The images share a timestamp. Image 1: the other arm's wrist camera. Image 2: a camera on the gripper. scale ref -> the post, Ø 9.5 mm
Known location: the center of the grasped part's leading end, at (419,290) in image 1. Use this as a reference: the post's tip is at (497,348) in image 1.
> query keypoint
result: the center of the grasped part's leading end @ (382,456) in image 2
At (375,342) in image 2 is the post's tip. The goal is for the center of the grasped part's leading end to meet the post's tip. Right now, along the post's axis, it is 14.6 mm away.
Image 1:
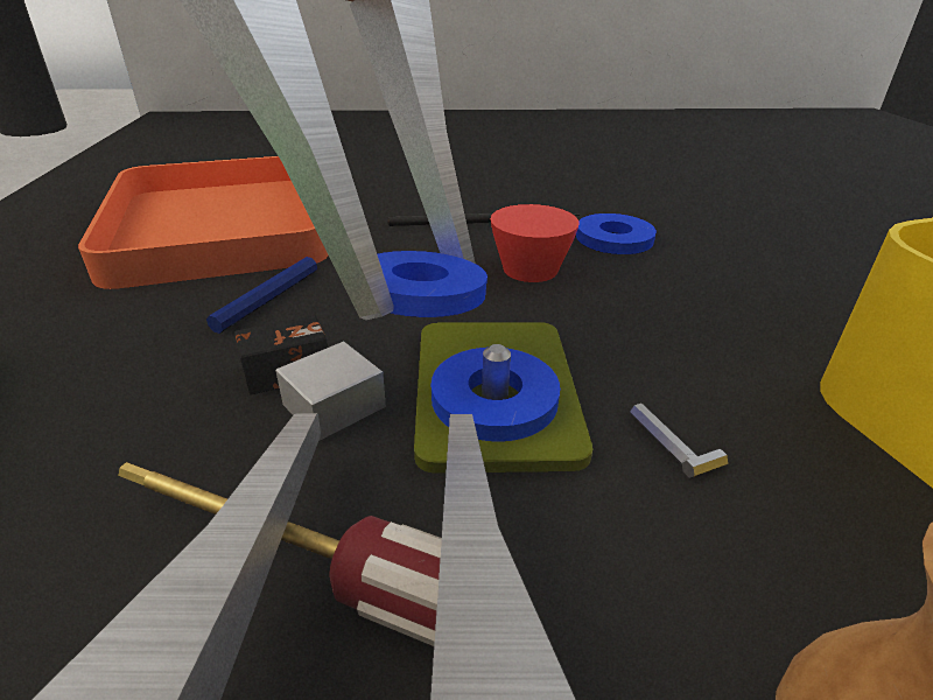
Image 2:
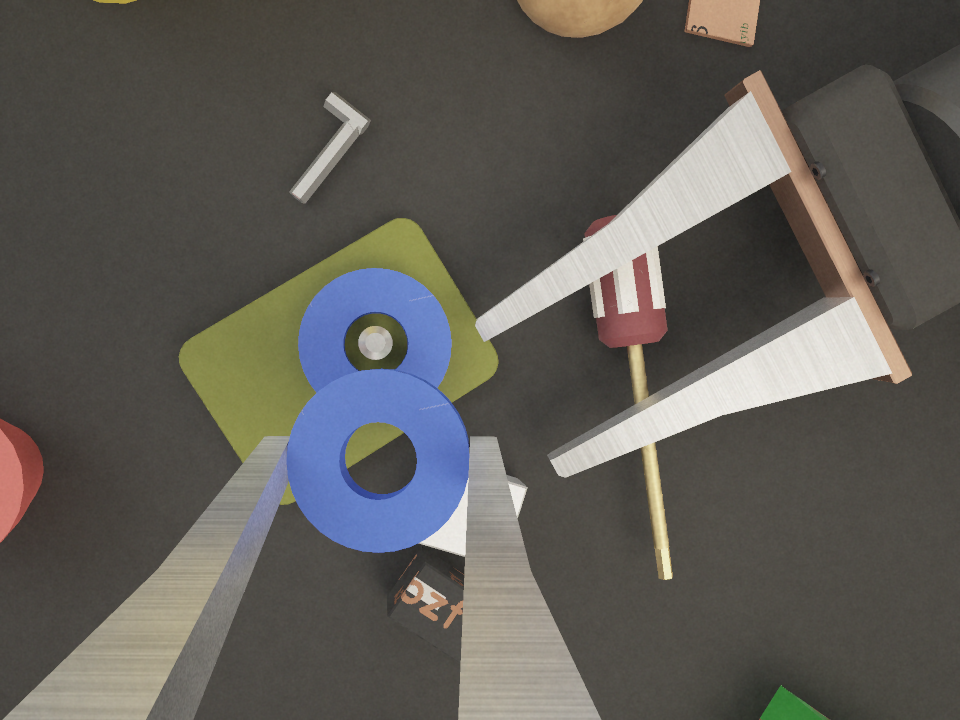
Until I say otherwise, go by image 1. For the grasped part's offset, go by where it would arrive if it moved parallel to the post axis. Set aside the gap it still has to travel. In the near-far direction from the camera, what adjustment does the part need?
Move it nearer the camera.
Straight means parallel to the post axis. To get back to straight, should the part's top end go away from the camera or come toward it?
Toward
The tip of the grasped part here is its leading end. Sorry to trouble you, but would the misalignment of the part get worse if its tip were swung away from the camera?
No
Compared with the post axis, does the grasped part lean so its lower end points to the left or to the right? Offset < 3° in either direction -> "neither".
left
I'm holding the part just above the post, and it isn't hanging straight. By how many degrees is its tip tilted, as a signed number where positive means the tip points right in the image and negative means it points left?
-4°
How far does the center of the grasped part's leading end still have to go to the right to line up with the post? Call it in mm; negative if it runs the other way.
26.5
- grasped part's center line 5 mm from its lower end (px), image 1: (420,277)
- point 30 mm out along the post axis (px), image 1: (501,267)
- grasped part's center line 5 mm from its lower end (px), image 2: (379,459)
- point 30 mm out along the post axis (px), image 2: (373,339)
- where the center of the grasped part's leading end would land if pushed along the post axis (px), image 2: (382,449)
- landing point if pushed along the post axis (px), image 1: (420,327)
